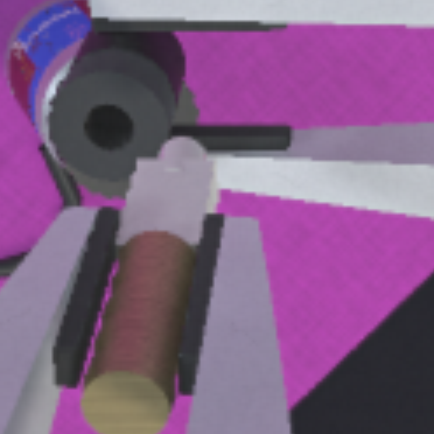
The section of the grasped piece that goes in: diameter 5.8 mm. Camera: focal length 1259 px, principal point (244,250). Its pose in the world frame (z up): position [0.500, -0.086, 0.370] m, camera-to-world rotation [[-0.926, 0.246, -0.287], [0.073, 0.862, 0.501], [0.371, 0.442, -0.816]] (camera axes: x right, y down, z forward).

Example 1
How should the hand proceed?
Shift the grasped piece 10.2 mm left and 5.0 mm away from the camera. Then slide it straight in.
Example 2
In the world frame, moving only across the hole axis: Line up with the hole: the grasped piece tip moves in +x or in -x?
+x
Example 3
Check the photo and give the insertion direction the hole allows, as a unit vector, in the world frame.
[-0.43, 0.00, -0.90]
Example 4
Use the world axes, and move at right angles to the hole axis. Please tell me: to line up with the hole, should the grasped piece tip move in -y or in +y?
+y
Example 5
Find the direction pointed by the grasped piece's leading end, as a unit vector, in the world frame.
[-0.43, 0.01, -0.90]
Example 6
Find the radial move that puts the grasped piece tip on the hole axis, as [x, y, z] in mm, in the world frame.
[10.2, 0.9, -4.8]
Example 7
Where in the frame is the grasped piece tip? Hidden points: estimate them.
(183,156)
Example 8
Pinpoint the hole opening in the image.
(108,128)
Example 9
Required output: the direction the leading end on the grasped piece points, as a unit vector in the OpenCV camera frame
[0.06, -0.50, 0.86]
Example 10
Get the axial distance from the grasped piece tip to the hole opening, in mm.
11.5 mm
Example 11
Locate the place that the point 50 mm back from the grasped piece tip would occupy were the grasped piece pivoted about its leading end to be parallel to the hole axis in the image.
(126,400)
